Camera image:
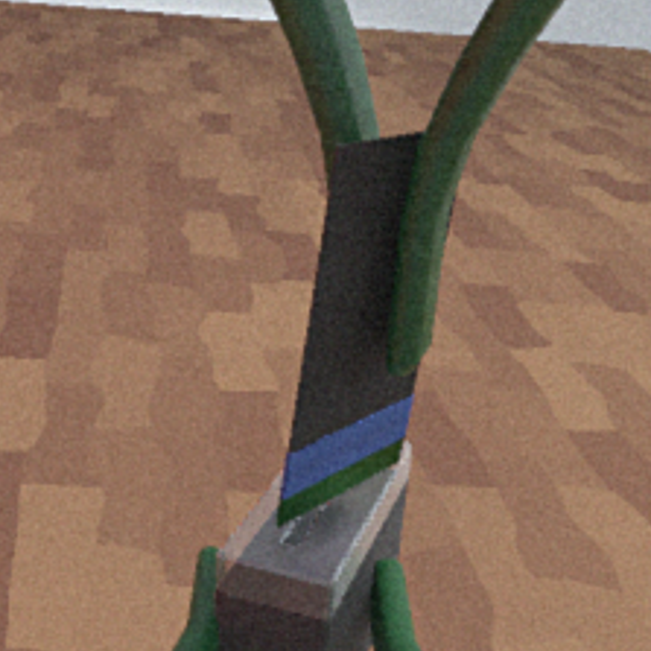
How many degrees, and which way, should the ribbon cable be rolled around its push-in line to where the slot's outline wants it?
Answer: 19° counterclockwise.

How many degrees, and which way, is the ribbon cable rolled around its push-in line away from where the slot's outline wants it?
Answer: 19° clockwise.

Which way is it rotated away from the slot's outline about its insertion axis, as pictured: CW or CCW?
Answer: CW

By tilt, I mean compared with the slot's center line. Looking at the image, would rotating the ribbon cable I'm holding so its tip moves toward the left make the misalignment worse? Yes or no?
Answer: Yes

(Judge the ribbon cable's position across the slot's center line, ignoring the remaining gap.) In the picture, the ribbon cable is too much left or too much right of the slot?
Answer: Too much right

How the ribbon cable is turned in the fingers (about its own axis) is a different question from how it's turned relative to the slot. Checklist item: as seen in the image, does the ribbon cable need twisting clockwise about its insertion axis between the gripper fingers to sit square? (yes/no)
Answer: No
